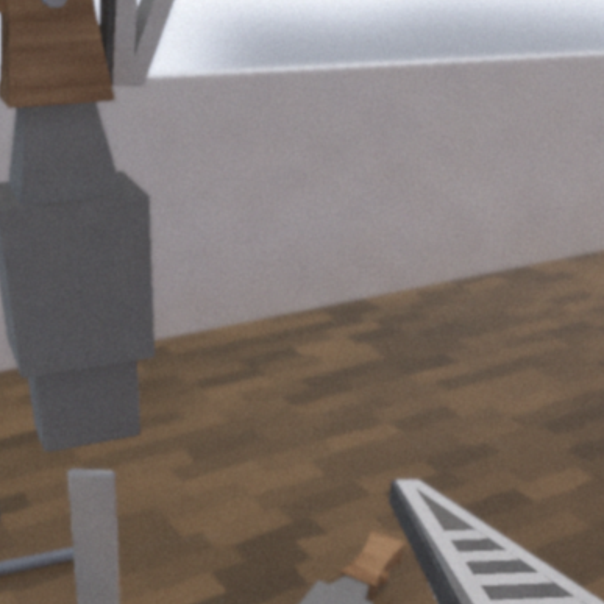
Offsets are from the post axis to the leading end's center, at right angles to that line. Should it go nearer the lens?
No
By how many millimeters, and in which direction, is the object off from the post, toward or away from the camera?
1.9 mm toward the camera
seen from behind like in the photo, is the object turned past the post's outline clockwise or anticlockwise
anticlockwise
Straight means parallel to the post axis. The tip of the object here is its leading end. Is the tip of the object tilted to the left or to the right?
The tip is tilted to the right.
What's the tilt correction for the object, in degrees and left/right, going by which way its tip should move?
2° left
